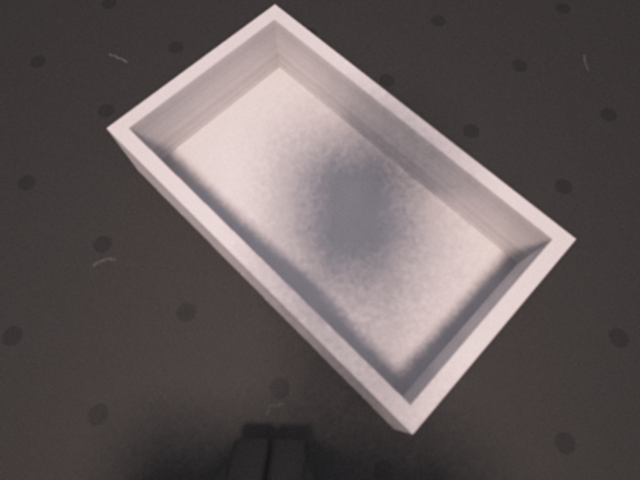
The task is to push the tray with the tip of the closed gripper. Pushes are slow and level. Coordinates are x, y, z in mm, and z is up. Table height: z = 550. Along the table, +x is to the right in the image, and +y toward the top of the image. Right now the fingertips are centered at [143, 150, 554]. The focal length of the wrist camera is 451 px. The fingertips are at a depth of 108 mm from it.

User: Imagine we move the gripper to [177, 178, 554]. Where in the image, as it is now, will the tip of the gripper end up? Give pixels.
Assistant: [405, 344]

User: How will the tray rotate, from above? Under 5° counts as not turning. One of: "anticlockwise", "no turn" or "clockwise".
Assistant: anticlockwise

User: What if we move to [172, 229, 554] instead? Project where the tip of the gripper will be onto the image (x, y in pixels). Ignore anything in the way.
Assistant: [374, 171]
